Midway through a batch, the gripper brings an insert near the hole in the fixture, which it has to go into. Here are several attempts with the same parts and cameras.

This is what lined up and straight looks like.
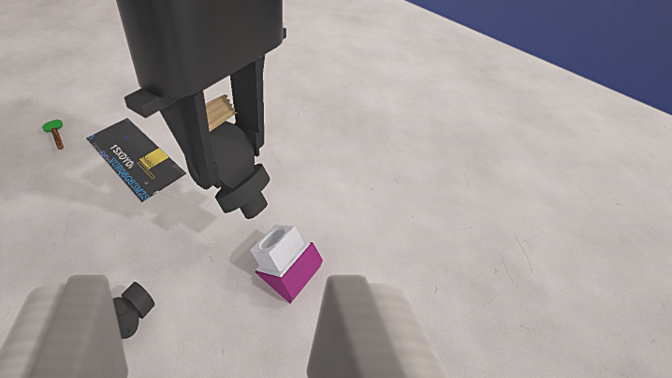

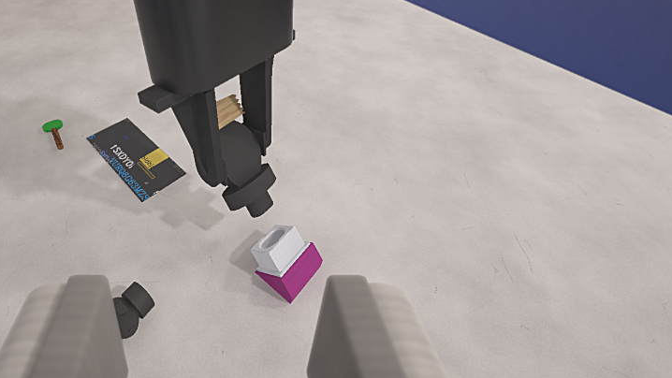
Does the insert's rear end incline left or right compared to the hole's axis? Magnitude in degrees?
right, 1°

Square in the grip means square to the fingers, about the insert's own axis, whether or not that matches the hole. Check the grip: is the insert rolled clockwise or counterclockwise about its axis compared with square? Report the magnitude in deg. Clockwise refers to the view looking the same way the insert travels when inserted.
0°

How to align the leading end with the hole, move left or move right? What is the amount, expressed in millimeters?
left, 3.2 mm

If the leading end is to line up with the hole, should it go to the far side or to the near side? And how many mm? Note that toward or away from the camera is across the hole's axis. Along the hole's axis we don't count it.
near side, 2.1 mm
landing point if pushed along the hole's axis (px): (276, 233)
